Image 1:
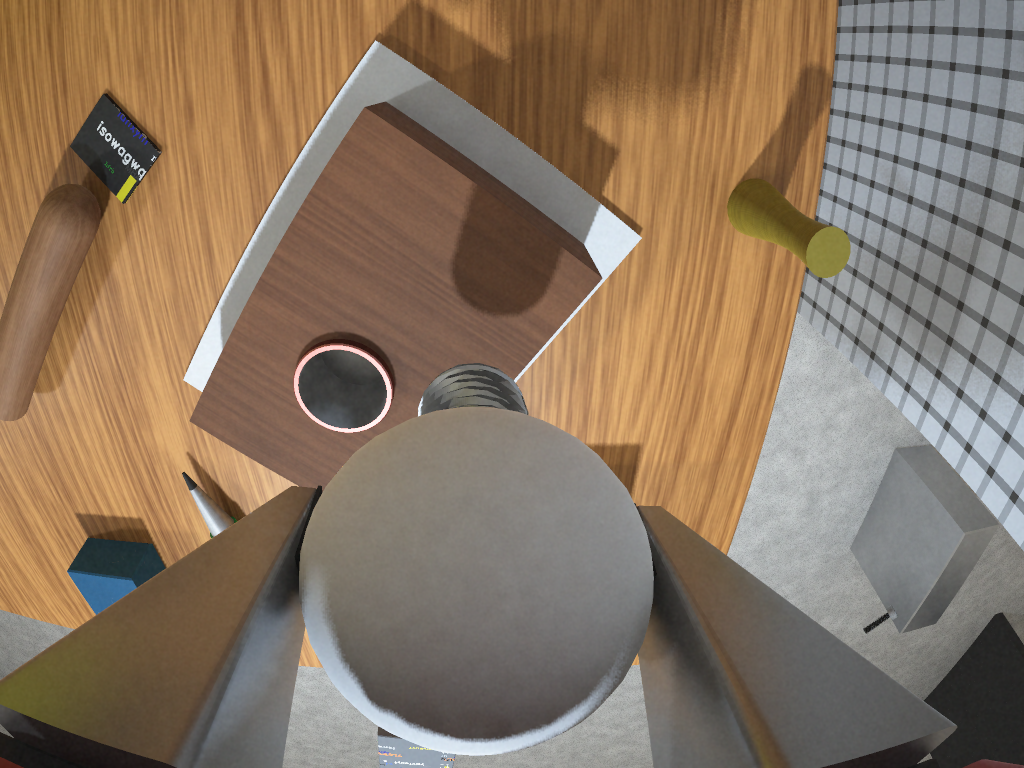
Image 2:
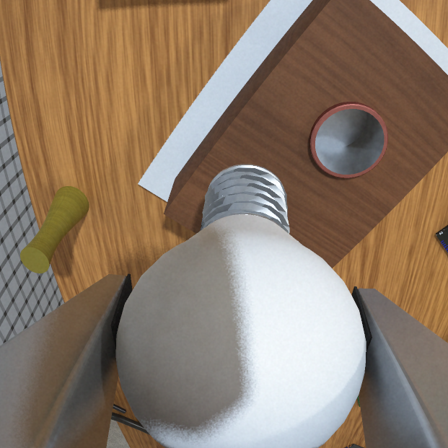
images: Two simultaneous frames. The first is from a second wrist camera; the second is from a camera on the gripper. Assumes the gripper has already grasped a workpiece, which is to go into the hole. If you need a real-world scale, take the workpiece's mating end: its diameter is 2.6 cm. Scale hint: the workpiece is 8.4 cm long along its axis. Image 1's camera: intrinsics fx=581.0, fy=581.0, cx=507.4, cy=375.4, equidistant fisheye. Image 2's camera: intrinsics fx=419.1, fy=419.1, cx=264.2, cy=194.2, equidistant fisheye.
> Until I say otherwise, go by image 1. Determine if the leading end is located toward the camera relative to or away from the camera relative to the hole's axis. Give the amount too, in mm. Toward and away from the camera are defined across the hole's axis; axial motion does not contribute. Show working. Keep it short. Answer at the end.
Image 1: leading end at (473, 410), hole at (341, 390)
Image 2: leading end at (246, 196), hole at (350, 142)
Let g be the gap along the axis, d the offset away from image 1's camera, and s the offset to the right in image 1
s ≈ 34.5 mm
In image 1 it looks -7.2 mm out along the axis: 0.55 g + 0.82 d - 0.15 s = -7.2
In image 2 it looks -1.7 mm out along the axis: 0.44 g - 0.59 d - 0.68 s = -1.7
Solving: g = 24.3 mm, d = -18.8 mm
Final answer: 18.8 mm toward
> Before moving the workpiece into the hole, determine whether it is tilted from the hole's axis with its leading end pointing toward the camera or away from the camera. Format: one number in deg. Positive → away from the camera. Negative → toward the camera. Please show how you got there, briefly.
If it were straight, the workpiece would be seen about 33° from end-on
It's seen about 27° from end-on
Its back end leans 33 - 27 = 6° toward the camera, so its leading end points away from the camera
Final answer: 6
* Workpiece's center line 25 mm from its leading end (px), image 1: (473, 467)
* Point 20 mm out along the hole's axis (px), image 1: (326, 430)
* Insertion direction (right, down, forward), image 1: [-0.04, -0.49, 0.87]
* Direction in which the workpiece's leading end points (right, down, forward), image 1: [-0.06, -0.40, 0.92]
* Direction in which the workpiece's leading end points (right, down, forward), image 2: [-0.01, -0.58, 0.82]
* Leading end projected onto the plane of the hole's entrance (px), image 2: (246, 163)
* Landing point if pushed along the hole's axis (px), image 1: (474, 362)
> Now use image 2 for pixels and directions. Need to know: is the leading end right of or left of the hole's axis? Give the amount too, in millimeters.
39.2 mm left
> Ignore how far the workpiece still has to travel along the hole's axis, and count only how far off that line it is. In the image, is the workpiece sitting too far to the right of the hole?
No
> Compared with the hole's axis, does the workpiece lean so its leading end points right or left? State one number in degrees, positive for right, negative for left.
3
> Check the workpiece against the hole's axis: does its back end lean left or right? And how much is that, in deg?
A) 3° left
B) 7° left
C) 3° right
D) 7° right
A
